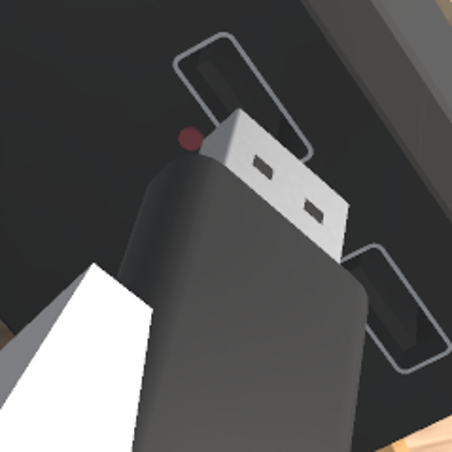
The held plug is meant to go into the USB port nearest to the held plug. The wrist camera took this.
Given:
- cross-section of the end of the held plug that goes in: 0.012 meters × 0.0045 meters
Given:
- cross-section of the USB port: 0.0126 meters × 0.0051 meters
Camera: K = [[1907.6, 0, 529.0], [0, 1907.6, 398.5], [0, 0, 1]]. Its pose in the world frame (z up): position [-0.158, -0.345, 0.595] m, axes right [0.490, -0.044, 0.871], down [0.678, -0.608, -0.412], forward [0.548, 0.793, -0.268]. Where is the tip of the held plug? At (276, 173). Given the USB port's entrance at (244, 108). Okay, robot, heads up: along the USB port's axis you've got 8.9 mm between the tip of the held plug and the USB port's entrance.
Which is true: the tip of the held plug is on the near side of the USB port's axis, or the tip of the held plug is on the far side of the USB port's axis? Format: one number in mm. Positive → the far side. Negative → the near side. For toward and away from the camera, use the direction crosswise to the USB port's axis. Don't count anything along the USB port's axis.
0
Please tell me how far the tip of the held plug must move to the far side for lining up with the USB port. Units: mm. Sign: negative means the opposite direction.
0
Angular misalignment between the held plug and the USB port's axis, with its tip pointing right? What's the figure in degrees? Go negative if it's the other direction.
1
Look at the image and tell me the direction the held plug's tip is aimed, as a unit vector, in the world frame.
[0.07, 1.00, 0.01]
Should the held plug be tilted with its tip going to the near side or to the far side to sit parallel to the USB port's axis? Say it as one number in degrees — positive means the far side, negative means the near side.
0
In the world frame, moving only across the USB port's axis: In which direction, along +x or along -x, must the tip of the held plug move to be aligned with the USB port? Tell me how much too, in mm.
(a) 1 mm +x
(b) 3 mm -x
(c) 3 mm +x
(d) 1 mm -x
b
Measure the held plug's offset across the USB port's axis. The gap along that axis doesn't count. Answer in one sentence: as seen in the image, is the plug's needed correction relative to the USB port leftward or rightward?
Its needed correction is leftward.
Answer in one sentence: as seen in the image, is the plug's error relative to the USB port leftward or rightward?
Its error is rightward.
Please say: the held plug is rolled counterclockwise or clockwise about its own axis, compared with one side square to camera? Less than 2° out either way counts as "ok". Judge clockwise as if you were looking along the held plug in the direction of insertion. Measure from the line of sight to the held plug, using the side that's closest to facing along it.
Clockwise
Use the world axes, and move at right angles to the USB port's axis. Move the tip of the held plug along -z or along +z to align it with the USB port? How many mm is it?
2 mm -z
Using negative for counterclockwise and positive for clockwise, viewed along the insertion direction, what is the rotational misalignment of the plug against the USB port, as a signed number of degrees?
-14°
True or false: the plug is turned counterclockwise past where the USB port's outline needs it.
True
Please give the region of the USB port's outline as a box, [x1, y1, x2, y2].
[174, 33, 311, 180]
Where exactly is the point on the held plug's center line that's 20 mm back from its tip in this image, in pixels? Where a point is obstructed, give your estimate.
(247, 304)
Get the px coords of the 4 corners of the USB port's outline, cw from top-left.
(174, 62), (226, 33), (311, 153), (261, 180)
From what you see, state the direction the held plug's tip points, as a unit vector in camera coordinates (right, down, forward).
[0.00, -0.57, 0.82]
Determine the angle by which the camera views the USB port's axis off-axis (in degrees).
27
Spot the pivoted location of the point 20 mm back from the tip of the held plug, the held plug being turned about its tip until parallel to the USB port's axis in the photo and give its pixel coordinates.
(252, 307)
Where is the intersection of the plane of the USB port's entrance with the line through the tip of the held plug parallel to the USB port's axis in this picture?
(286, 121)
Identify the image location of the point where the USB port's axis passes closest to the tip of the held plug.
(232, 159)
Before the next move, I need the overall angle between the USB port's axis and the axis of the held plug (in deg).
1
